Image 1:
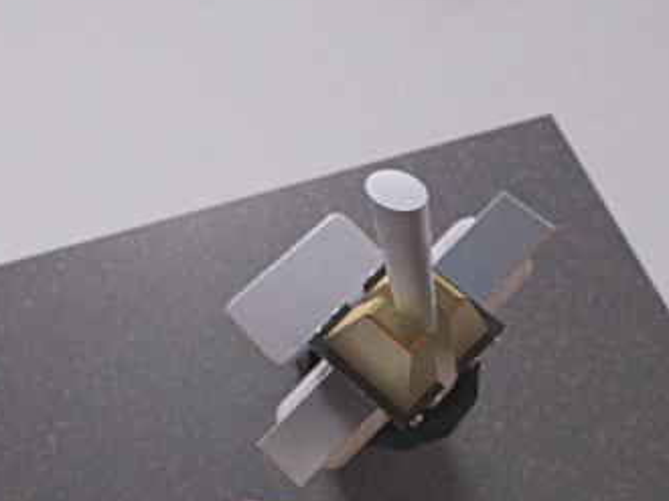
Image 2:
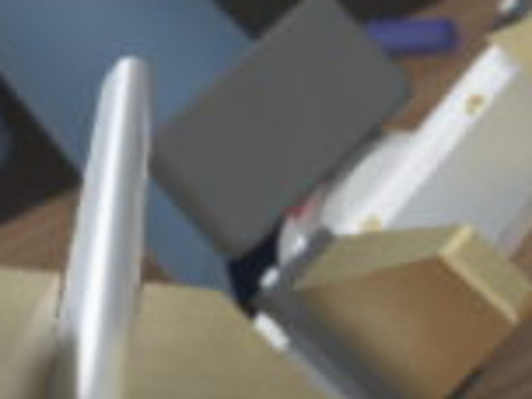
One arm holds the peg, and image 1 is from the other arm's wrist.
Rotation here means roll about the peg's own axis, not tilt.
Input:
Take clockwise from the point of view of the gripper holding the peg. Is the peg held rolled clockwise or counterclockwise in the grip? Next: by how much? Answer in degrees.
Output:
clockwise, 14°

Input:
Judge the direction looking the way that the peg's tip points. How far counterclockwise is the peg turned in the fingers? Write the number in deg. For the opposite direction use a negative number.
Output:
-14

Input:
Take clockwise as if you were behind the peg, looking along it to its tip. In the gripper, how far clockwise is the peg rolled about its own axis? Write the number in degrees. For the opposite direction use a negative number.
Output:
14
